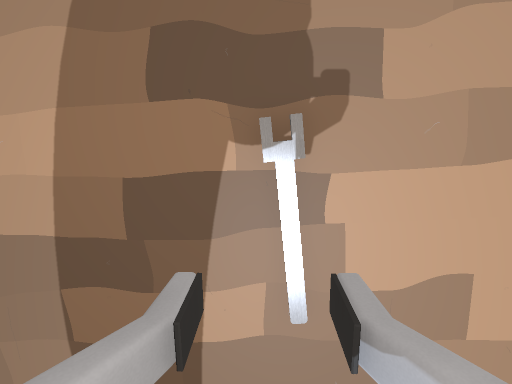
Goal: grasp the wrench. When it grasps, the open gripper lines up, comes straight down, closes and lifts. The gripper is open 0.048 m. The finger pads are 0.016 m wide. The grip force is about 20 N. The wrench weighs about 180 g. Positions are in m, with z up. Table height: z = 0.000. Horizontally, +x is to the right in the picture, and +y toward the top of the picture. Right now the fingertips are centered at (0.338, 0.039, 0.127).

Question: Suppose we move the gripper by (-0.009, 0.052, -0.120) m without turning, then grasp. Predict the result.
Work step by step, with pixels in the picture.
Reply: Open fingertips: (222, 140) and (287, 139)
Their height above the table: 0.006 m
Way in: a finger hits the wrench at (287, 150).
Answer: A finger hits the wrench on the way in.
